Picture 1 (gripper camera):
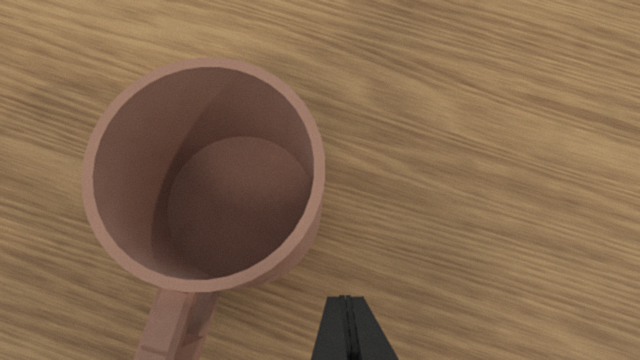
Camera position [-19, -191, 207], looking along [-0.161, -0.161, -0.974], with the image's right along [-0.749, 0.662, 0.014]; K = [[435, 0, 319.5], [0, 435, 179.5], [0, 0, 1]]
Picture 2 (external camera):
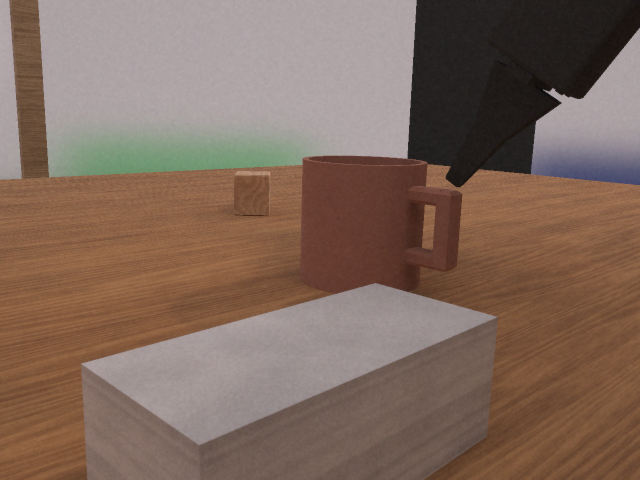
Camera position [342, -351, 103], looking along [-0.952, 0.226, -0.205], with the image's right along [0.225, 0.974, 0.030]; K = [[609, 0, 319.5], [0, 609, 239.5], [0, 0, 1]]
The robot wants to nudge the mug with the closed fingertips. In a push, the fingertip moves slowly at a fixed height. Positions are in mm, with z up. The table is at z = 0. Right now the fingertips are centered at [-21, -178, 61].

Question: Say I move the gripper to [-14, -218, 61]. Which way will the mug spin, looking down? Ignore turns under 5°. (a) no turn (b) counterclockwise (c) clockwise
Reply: a
